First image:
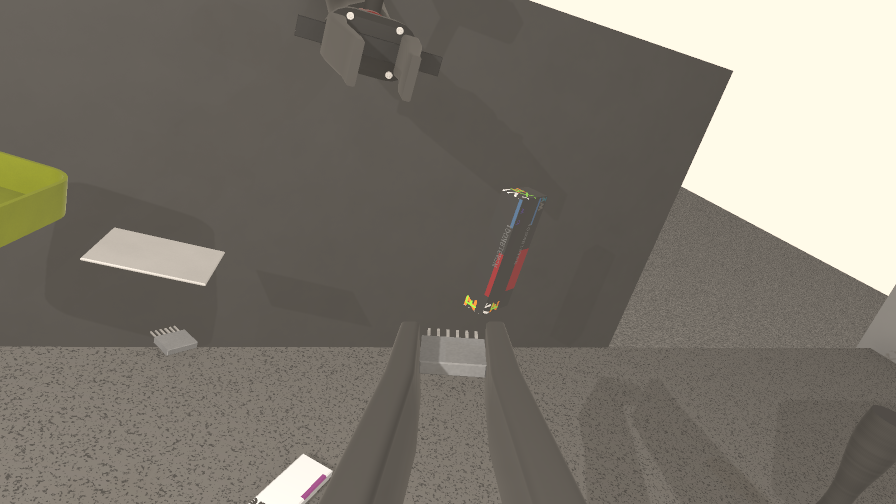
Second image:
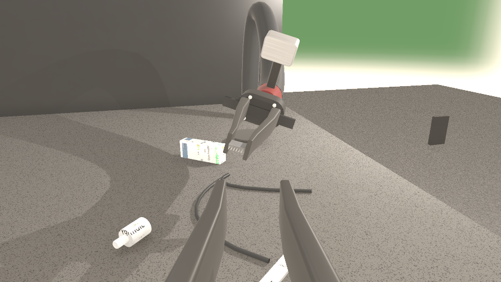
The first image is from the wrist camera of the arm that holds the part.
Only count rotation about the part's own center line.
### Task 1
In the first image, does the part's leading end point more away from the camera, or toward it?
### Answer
Away
